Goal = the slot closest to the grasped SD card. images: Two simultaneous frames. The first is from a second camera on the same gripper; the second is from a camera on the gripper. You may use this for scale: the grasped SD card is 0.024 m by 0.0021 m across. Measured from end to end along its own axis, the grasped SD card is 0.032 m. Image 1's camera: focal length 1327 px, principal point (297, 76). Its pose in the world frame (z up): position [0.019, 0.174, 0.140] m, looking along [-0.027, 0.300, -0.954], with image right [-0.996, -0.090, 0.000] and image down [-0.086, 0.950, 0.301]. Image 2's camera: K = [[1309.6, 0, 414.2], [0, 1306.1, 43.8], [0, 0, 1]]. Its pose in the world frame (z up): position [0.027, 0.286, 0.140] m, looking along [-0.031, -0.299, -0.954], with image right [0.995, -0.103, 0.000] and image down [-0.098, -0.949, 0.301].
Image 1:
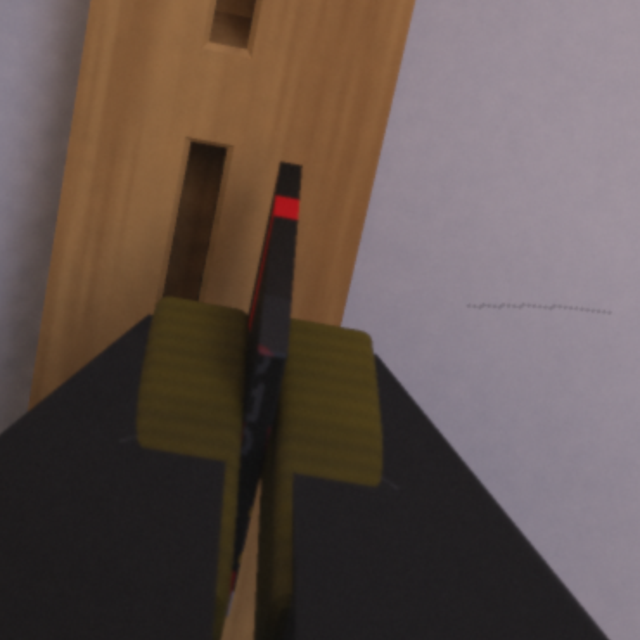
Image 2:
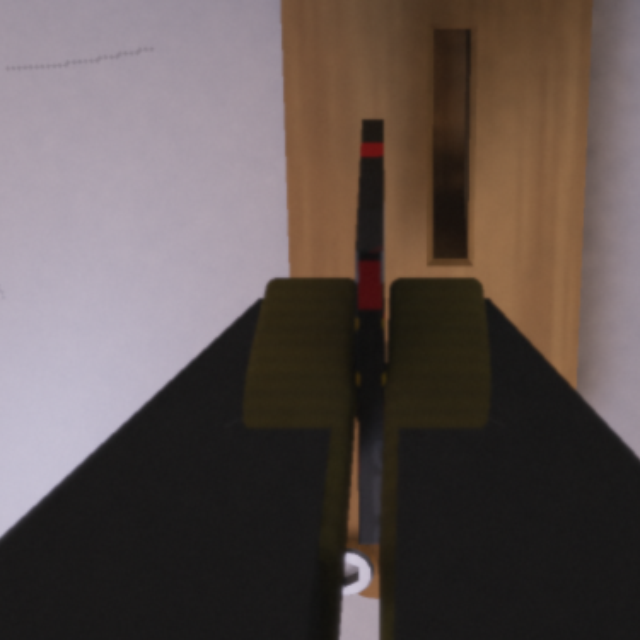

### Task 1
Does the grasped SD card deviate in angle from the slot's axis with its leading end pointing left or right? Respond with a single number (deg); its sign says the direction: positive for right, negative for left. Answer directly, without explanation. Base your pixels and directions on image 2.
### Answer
-1
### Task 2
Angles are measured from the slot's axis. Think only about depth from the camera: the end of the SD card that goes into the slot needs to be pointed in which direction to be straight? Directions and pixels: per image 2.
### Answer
Toward the camera
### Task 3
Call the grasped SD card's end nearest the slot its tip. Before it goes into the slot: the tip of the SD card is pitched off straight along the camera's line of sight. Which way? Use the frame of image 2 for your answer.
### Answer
Away from the lens
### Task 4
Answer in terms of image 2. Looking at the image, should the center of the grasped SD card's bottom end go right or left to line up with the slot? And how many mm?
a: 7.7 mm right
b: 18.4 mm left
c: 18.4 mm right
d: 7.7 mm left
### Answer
a
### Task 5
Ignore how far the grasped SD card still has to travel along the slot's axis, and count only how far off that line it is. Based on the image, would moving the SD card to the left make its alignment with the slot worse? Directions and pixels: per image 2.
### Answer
Yes
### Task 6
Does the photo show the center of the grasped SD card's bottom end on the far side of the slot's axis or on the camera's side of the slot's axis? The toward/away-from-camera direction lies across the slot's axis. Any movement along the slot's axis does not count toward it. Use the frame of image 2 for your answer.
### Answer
Far side
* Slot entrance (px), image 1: (187, 260)
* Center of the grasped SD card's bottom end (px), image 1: (267, 273)
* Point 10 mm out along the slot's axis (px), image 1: (179, 305)
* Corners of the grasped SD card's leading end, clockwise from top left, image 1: (280, 160), (302, 164), (255, 380), (235, 376)
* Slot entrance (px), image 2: (451, 149)
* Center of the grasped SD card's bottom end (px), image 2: (374, 236)
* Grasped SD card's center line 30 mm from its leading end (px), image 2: (371, 388)
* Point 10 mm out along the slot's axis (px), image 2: (454, 188)
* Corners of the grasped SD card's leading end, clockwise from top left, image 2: (361, 118), (384, 118), (385, 349), (364, 349)
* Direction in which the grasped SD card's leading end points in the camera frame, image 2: [-0.02, -0.24, 0.97]
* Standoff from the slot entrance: 10.2 mm
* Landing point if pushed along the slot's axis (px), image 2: (376, 193)
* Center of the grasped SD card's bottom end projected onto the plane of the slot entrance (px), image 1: (269, 229)
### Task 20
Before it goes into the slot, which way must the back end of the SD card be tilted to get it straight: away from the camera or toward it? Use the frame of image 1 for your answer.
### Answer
The back end must be tilted 4° toward the camera.
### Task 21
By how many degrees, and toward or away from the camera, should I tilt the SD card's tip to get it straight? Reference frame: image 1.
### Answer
4 degrees, away from the camera.
